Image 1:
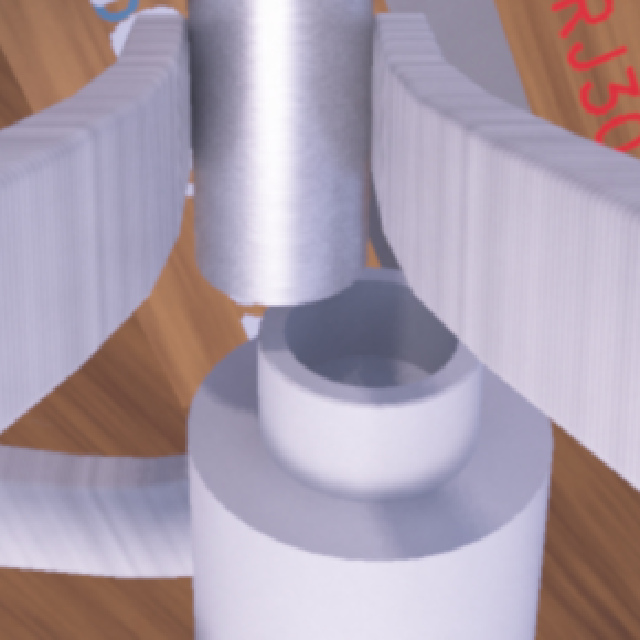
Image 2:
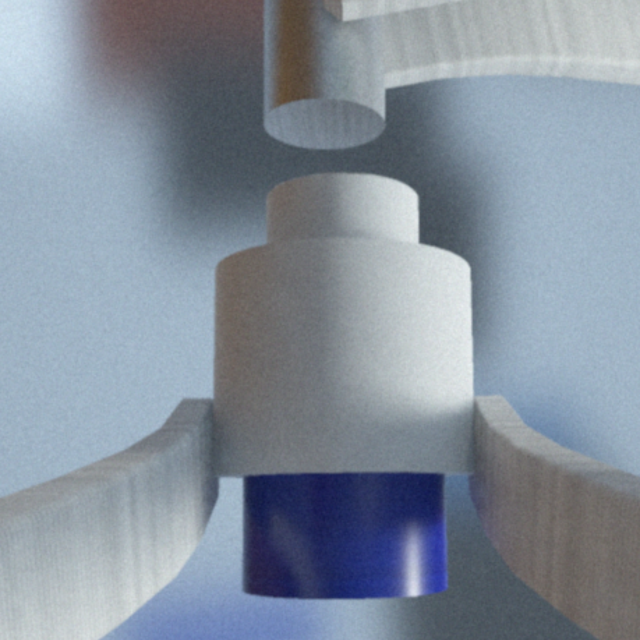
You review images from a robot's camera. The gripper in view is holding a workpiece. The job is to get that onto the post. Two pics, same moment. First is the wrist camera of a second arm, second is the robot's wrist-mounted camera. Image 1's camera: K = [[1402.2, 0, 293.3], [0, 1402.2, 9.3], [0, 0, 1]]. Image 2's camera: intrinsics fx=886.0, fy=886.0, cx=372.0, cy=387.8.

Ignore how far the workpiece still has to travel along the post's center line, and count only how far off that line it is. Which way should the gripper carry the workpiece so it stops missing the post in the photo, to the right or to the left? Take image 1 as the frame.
It should carry it to the left.
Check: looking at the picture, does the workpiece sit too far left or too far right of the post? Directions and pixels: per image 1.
Too far right
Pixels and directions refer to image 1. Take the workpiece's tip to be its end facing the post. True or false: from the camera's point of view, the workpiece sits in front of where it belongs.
True
